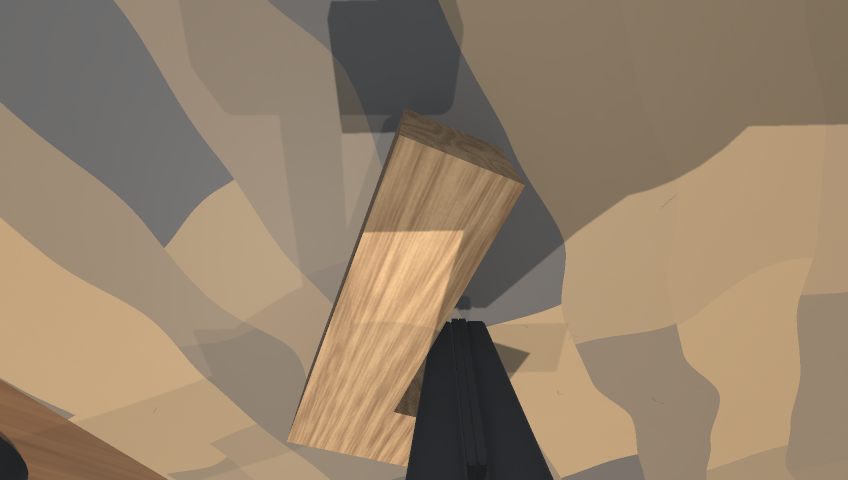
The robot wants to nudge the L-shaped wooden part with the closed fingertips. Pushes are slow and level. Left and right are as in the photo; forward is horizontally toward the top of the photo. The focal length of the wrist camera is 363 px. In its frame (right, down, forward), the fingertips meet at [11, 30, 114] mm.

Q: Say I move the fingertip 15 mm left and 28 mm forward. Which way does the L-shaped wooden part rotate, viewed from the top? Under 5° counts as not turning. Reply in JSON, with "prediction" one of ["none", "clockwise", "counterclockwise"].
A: {"prediction": "counterclockwise"}
